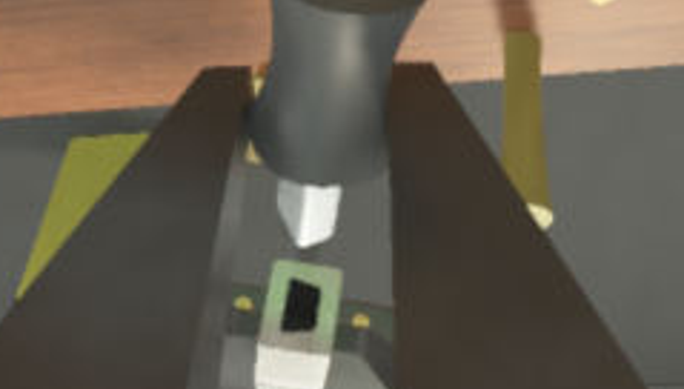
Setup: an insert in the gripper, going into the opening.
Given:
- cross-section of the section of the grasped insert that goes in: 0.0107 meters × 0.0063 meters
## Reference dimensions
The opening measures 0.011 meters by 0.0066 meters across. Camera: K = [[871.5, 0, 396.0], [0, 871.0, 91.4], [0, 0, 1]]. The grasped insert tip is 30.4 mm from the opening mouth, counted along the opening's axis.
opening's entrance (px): (301, 306)
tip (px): (305, 221)
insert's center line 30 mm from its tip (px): (330, 62)
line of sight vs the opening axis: 24.5°
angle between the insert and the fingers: 97.3°
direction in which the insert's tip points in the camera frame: [-0.17, 0.82, 0.54]
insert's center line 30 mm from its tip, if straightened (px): (321, 108)
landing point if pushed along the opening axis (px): (293, 303)
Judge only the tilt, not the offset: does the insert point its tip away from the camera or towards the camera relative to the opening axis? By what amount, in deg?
towards, 18.0°
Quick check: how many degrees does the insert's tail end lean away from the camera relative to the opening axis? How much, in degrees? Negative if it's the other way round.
18.0
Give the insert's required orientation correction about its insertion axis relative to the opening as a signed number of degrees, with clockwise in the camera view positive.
27.8°
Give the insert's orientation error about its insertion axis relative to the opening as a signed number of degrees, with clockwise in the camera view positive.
-27.8°
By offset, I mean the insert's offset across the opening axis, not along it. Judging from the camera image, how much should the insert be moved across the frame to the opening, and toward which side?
2 mm toward the right
